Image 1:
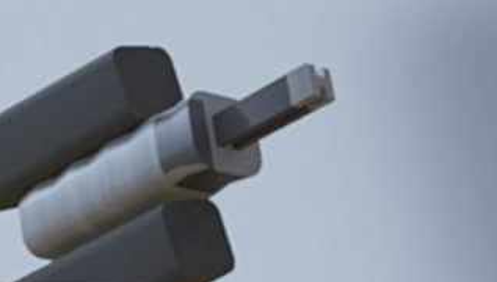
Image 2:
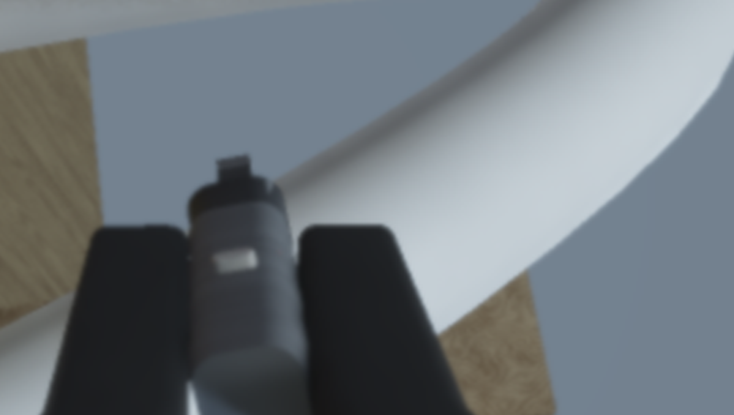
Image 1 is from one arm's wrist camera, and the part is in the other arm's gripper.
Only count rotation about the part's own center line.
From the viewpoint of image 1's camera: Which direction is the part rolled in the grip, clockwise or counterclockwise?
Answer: clockwise
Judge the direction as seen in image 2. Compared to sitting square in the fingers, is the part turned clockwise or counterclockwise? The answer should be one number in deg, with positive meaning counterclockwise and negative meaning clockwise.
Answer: 12
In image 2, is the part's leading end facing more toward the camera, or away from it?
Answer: away
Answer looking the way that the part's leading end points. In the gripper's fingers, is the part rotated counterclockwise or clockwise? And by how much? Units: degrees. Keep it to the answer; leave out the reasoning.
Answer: 12° counterclockwise
